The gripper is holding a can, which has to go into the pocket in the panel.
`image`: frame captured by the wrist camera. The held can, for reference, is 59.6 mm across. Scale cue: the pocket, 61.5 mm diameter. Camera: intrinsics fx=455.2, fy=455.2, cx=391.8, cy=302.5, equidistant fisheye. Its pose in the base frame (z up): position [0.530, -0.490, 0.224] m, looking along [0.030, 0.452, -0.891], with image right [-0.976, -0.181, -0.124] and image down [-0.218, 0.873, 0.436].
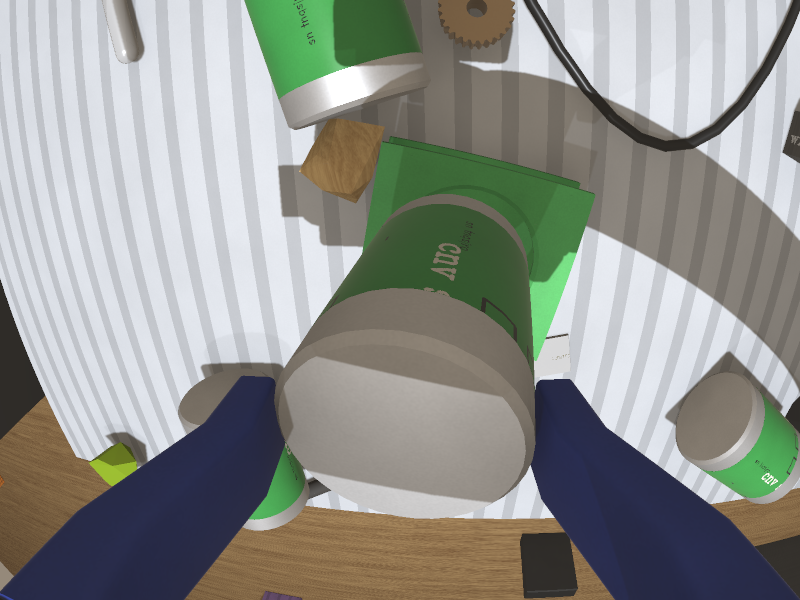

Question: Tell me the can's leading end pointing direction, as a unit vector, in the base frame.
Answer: [-0.09, -0.10, -0.99]

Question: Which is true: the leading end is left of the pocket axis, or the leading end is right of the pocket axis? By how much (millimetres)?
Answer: Left, 6 mm

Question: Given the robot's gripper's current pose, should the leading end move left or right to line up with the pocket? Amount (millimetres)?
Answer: Right, 6 mm

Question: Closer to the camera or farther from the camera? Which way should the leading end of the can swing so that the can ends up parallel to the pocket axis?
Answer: Farther

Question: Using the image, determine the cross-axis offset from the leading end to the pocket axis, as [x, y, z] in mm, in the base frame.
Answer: [-7.5, 3.9, 0.0]

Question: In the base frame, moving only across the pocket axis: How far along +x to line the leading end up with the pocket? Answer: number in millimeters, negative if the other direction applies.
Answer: -8

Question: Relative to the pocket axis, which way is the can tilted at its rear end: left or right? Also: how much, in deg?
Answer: Left, 6°

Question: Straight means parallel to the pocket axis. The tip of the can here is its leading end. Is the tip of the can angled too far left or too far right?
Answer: Too far right

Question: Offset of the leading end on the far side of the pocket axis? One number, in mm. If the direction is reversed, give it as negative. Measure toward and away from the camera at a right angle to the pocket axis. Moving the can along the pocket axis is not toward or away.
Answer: -6
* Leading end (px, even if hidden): x=448, y=268
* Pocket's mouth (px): x=464, y=259
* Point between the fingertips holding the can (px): x=405, y=418
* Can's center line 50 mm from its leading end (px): x=427, y=344
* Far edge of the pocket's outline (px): x=464, y=322
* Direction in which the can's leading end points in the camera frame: [0.23, -0.50, 0.84]
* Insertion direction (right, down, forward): [0.12, -0.44, 0.89]
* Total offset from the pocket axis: 8 mm
